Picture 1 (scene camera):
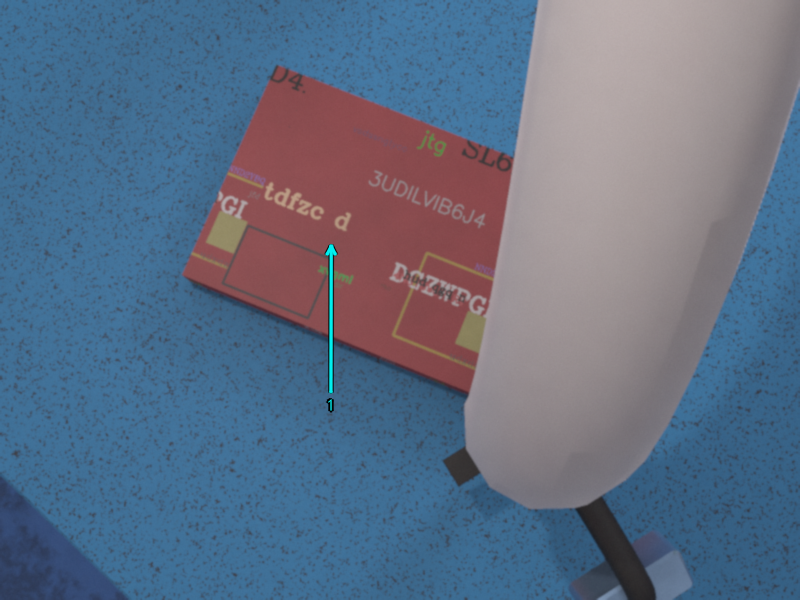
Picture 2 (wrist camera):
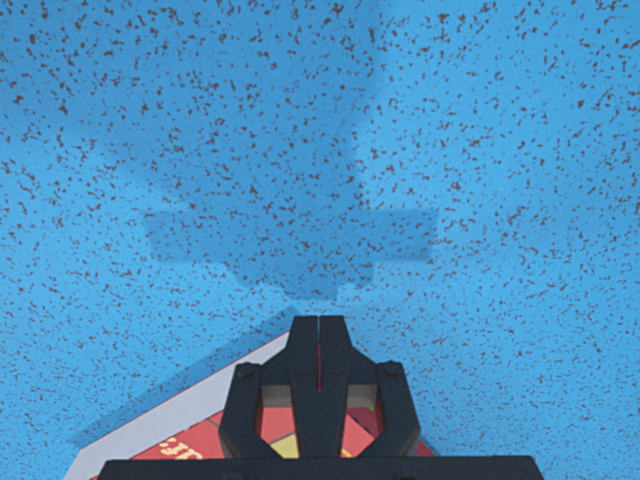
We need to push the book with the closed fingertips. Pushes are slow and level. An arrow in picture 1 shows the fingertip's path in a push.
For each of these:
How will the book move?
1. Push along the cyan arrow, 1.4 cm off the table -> It slides, and turns clockwise by about 20° (seen from above).
